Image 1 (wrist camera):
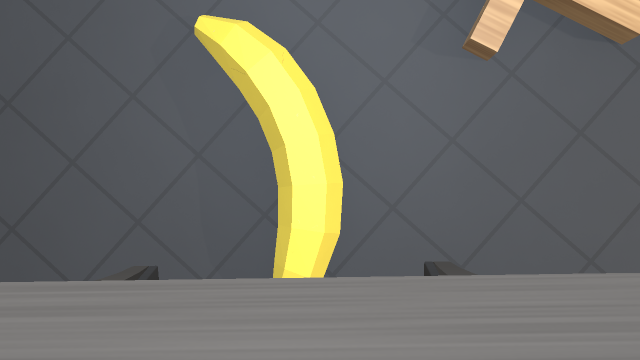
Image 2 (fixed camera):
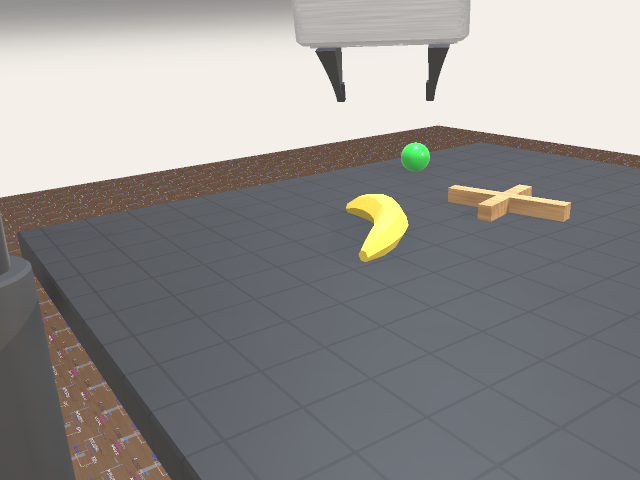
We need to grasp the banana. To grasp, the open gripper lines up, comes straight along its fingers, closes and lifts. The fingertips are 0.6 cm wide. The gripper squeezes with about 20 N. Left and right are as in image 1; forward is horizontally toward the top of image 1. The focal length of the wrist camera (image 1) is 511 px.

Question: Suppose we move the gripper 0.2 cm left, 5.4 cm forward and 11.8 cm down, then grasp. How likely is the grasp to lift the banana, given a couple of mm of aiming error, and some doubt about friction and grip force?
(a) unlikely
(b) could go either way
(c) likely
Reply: b
